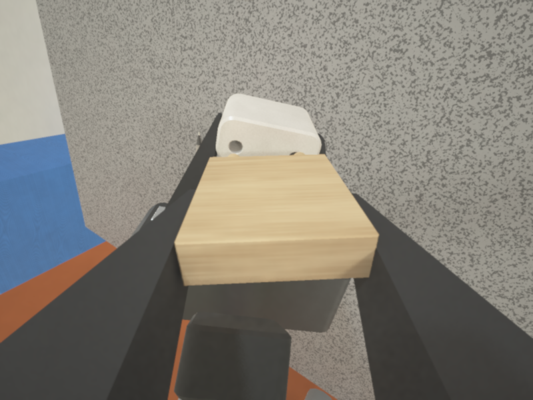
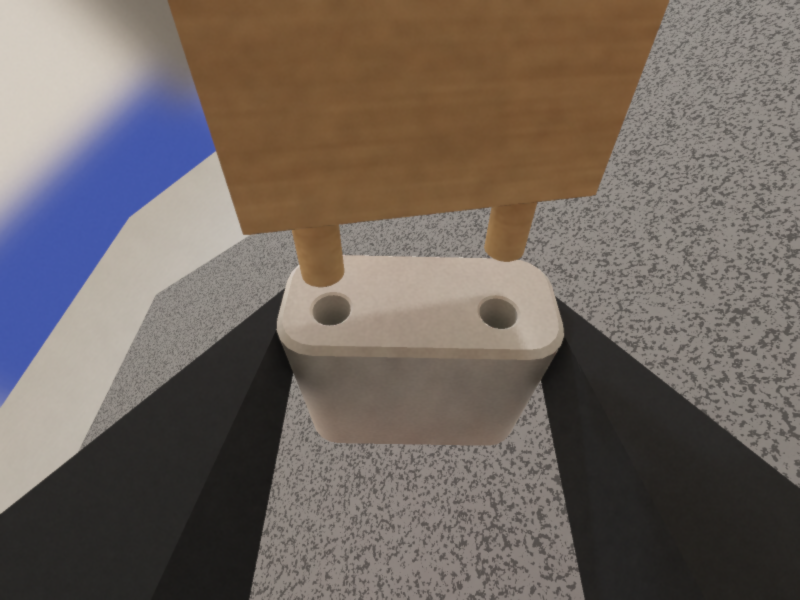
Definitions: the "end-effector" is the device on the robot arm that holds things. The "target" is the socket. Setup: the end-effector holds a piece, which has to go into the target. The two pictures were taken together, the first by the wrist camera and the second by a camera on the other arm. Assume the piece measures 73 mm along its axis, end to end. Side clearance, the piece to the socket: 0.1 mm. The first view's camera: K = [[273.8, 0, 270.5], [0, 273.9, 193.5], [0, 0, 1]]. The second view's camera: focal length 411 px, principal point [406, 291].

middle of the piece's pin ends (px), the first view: [266, 159]
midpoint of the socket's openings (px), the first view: [265, 153]
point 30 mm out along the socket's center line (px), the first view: [267, 183]
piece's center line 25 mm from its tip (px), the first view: [269, 180]
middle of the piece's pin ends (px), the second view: [416, 263]
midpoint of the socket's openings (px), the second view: [415, 310]
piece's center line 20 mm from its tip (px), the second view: [421, 151]
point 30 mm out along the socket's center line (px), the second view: [423, 174]
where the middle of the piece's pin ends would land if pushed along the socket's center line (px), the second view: [414, 302]
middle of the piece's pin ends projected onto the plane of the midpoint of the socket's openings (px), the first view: [266, 149]
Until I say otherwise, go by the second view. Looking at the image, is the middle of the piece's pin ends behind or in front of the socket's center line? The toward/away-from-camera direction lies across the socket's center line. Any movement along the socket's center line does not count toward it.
behind
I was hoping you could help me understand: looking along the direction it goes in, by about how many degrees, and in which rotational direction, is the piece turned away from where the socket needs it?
13.0° counterclockwise
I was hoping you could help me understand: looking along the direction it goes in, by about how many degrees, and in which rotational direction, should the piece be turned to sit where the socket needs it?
13.0° clockwise
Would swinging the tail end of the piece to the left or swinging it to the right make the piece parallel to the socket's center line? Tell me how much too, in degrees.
right, 0.6 degrees
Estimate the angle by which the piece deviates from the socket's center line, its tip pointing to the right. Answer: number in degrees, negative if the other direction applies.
+0.6
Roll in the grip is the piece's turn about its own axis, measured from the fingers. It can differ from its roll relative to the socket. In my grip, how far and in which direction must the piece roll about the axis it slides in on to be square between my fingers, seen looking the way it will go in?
2.4° clockwise
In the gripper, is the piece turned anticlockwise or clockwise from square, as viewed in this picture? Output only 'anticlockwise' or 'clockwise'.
anticlockwise
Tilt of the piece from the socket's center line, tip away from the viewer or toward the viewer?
toward
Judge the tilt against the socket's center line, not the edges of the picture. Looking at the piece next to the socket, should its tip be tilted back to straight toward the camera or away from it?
Its tip should be tilted back away from the camera.
